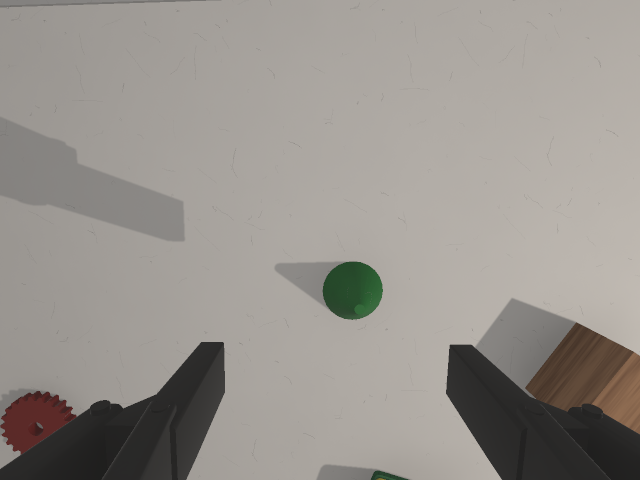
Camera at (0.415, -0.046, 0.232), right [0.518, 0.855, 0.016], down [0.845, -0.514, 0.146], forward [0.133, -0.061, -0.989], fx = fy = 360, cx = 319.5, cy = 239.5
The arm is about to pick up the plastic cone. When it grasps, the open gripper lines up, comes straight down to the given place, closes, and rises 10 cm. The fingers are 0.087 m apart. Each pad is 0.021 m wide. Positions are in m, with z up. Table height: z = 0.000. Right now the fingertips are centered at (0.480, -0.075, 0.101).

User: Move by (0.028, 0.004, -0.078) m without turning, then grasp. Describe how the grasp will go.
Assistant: The fingers miss it, and close on air.
